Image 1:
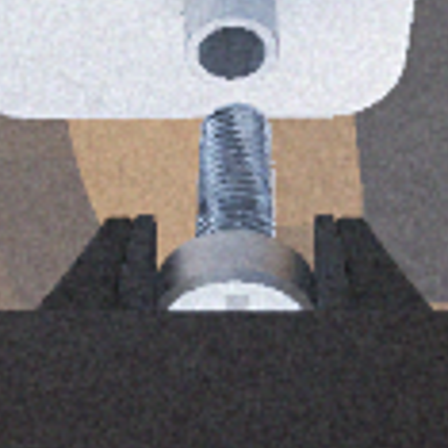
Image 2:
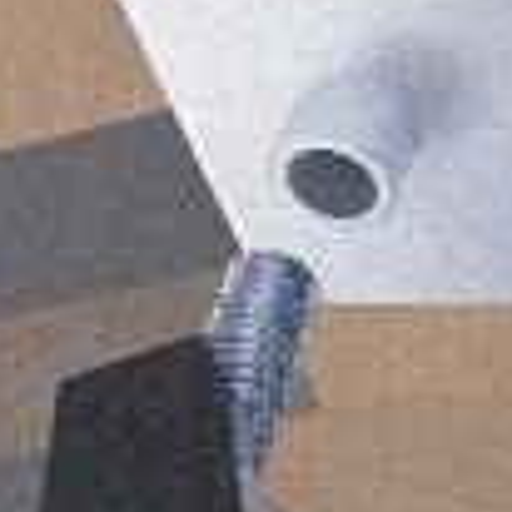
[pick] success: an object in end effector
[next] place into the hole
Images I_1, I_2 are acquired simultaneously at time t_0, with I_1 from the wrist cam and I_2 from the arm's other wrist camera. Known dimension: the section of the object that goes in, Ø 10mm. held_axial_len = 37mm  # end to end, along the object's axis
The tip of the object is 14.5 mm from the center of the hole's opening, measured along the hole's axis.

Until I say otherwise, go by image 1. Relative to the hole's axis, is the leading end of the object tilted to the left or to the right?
right

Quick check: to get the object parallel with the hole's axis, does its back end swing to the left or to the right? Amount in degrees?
right, 2.2°

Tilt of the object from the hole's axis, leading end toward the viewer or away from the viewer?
away

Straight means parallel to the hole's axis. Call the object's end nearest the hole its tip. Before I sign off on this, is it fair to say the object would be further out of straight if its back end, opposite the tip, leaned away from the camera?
No

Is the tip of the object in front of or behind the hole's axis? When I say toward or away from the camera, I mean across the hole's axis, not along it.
behind

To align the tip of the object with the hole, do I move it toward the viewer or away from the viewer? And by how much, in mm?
toward, 1.3 mm
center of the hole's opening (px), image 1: (231,53)
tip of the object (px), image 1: (236,128)
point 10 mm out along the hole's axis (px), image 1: (234,99)
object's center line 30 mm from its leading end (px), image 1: (235,289)
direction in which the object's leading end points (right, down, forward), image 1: [0.00, -0.59, 0.81]
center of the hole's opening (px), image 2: (330,184)
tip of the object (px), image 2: (276,280)
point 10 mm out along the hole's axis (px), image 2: (302,249)
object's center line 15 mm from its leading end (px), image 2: (235,387)
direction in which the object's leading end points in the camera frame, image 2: [0.35, -0.63, 0.70]
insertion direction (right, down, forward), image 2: [0.40, -0.66, 0.63]
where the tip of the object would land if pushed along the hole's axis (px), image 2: (319,185)
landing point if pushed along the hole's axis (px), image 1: (232,60)

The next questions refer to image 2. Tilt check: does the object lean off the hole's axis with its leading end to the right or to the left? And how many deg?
left, 2.3°
